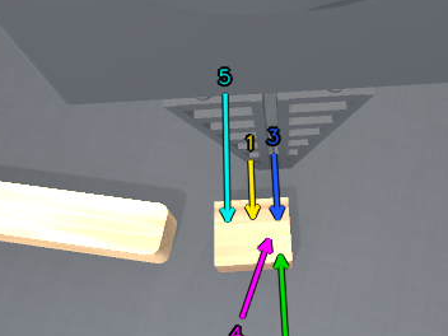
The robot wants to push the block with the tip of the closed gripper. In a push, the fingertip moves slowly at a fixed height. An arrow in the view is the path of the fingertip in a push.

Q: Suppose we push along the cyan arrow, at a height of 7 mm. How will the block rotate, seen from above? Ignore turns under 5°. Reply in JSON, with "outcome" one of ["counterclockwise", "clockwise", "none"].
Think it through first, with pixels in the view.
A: The push goes from (225, 94) to (227, 219).
In the view, it goes mostly down.
The center of mass is at (253, 235).
The push's line passes left of the center of mass.
Pushing down, left of the center of mass, turns it counterclockwise.
Answer: {"outcome": "counterclockwise"}
